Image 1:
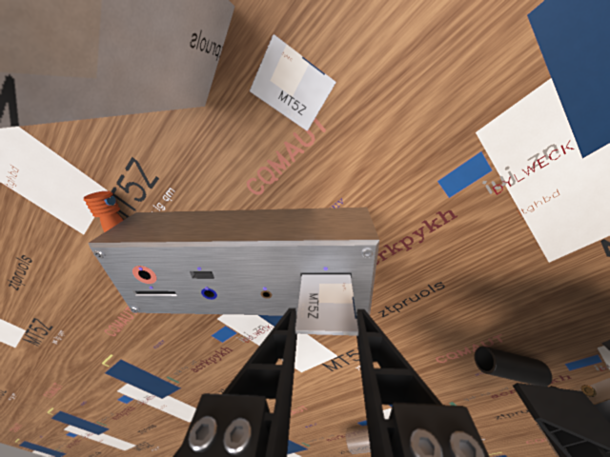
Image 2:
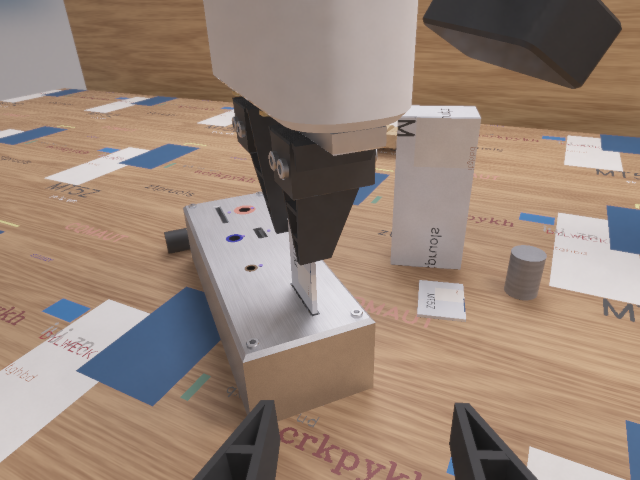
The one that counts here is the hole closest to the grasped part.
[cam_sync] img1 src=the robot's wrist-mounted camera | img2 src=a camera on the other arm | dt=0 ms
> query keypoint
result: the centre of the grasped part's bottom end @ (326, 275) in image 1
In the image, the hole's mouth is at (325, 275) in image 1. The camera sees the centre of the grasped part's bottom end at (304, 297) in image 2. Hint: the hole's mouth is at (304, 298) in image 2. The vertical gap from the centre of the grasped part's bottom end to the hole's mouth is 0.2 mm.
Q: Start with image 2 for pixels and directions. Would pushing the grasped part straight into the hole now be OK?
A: Yes. It's lined up and straight, so slide it straight in.
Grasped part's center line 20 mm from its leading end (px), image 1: (326, 308)
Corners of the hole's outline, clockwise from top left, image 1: (301, 273), (350, 273), (350, 277), (301, 277)
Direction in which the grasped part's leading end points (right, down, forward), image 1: [0.07, -0.51, 0.86]
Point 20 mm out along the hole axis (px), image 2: (302, 256)
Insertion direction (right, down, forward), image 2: [0.03, 0.88, 0.48]
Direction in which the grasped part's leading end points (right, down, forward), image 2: [0.03, 0.88, 0.47]
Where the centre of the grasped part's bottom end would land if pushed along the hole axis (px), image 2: (304, 298)
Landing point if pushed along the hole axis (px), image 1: (326, 275)
